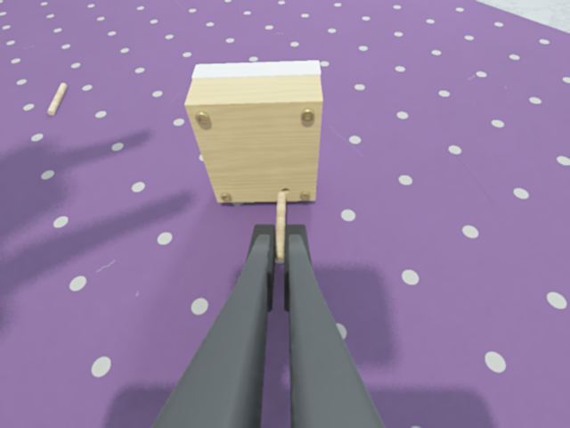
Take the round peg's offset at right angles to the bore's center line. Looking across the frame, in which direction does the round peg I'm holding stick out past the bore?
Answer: To the left.
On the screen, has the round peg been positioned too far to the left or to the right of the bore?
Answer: It has been positioned too far to the left.
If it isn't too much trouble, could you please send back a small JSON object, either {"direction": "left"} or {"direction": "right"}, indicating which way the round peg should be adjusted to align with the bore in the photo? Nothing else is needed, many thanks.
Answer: {"direction": "right"}
